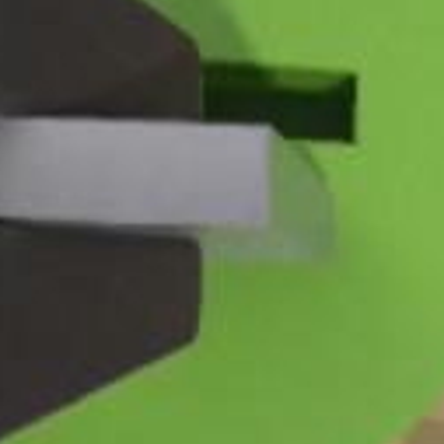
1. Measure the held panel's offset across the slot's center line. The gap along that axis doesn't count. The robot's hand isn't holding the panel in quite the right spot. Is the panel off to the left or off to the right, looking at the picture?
It's off to the left.
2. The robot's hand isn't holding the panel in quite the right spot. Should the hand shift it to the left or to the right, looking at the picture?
It should shift it to the right.
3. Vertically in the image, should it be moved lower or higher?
Higher
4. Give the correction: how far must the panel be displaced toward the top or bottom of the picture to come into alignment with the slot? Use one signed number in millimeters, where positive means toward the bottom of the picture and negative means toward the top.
-10.9 mm
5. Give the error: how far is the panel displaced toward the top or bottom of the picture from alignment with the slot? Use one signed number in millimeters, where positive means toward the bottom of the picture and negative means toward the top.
+10.9 mm
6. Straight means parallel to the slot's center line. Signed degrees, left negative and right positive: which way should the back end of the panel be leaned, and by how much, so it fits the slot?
+2°
